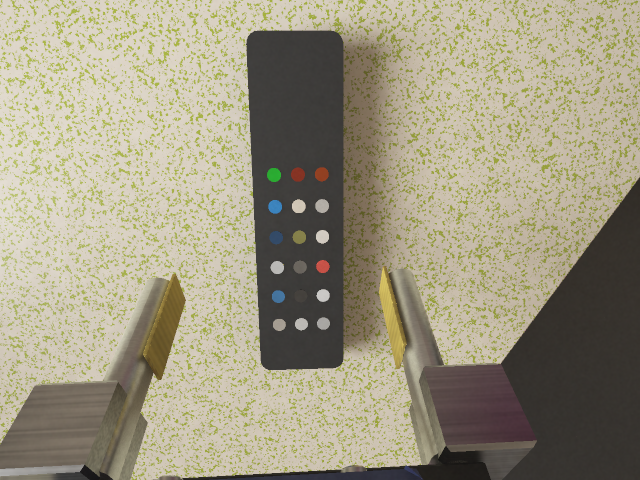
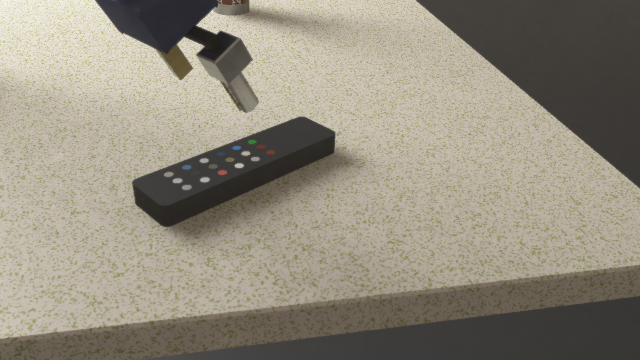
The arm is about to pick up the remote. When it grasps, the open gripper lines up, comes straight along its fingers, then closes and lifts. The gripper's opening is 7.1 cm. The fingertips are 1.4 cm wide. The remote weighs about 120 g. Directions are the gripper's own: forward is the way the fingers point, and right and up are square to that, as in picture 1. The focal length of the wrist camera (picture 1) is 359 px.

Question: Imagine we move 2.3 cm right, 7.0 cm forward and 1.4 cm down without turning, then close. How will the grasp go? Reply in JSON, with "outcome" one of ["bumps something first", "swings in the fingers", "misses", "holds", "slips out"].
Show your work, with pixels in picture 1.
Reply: Open fingertips: (264, 204) and (397, 200)
Their height above the table: 1.1 cm
Way in: a finger hits the remote at (262, 228).
Answer: {"outcome": "bumps something first"}

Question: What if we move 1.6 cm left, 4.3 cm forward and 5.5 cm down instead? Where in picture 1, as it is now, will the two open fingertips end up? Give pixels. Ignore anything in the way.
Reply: (197, 297) and (328, 292)

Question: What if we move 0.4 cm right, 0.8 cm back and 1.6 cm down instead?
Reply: (198, 332) and (391, 324)

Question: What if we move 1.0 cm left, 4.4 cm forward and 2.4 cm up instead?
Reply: (167, 166) and (342, 162)

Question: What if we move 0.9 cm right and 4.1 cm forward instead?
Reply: (225, 217) and (384, 212)
